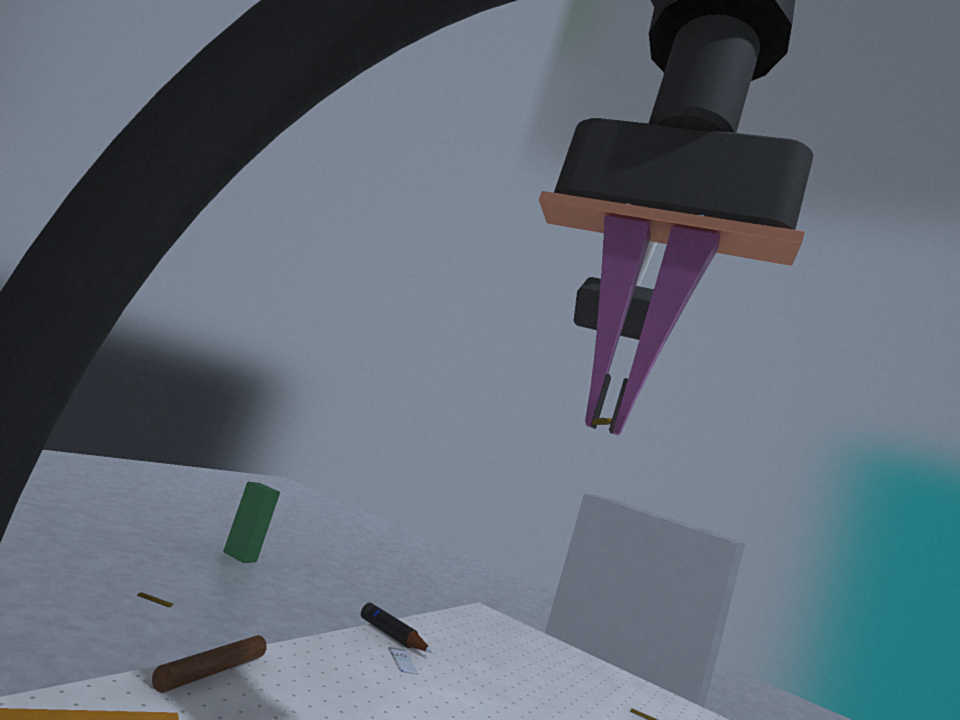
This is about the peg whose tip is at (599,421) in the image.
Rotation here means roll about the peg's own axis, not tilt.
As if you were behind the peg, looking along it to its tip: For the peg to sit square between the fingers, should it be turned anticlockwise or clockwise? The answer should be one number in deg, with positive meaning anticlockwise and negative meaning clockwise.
26.6

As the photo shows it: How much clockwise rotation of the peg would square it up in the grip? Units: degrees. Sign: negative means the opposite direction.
26.6

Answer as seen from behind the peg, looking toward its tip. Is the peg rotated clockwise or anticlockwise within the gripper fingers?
Clockwise

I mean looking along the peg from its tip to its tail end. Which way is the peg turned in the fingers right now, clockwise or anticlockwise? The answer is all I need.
Anticlockwise
